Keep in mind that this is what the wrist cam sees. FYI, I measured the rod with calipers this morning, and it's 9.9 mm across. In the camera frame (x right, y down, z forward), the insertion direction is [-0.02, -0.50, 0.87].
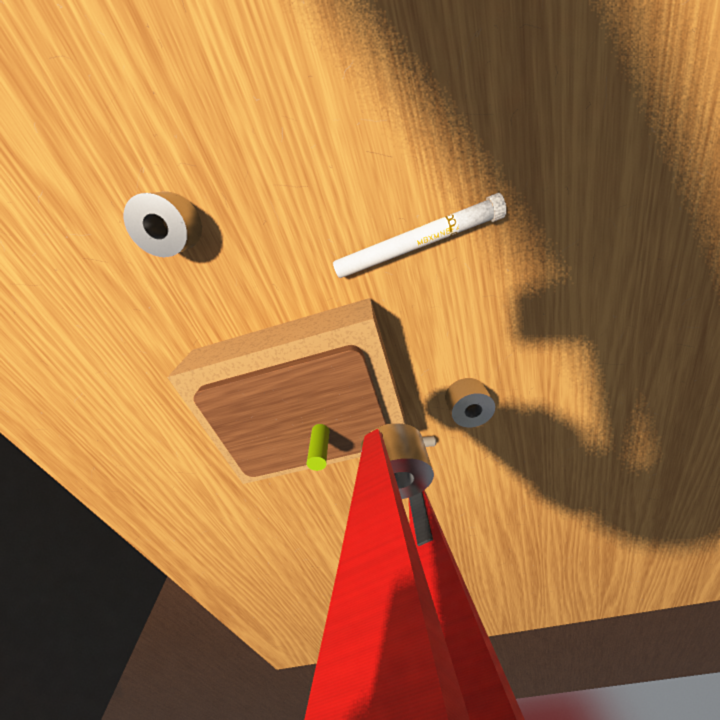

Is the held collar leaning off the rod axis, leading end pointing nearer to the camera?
Yes
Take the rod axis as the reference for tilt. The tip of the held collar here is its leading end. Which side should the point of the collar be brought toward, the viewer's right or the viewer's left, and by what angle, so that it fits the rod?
The viewer's right, 5°
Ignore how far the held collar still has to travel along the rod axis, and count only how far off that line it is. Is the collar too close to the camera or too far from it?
Too close
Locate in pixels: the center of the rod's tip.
[316, 463]
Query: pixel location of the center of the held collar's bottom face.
[391, 444]
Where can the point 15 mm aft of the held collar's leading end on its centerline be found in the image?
[398, 474]
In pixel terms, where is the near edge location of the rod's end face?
[316, 456]
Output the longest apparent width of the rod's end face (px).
20 px
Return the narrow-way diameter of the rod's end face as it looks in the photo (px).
14 px
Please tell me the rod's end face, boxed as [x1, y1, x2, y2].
[306, 456, 326, 470]
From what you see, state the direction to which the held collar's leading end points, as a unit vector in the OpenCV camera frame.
[-0.10, -0.58, 0.81]
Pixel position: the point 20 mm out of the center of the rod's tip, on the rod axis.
[312, 498]
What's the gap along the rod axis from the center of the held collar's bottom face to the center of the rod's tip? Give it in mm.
11.7 mm
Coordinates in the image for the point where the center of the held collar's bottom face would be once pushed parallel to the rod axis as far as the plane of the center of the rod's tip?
[389, 426]
